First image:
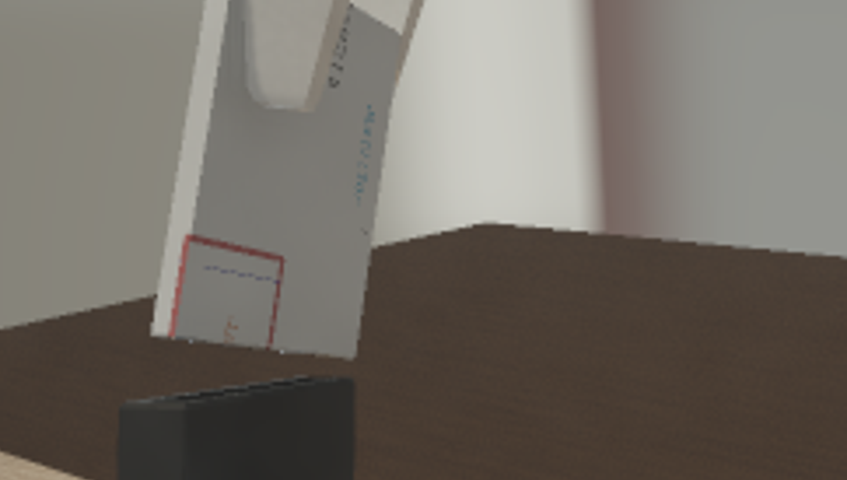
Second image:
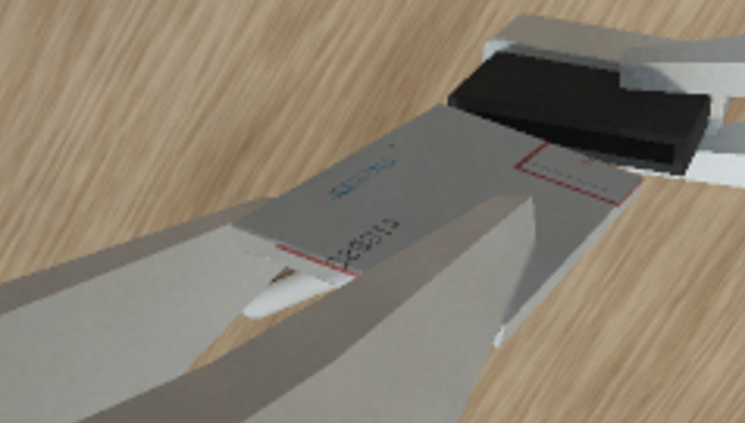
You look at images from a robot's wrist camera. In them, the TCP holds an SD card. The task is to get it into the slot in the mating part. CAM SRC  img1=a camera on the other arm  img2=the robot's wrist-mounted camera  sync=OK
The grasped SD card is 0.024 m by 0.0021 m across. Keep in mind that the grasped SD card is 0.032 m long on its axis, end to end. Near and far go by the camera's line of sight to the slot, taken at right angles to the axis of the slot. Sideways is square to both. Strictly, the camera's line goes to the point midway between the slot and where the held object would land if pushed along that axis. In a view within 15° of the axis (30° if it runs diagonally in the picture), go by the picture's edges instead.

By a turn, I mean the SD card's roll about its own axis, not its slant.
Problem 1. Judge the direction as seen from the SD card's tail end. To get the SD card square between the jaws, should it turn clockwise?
No
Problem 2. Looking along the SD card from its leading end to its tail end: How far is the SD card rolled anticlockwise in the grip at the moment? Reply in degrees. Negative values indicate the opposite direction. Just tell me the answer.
18.9
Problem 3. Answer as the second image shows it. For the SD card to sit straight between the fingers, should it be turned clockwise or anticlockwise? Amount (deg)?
Anticlockwise, 18.9°
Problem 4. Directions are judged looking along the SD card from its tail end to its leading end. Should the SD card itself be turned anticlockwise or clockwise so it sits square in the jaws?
Anticlockwise
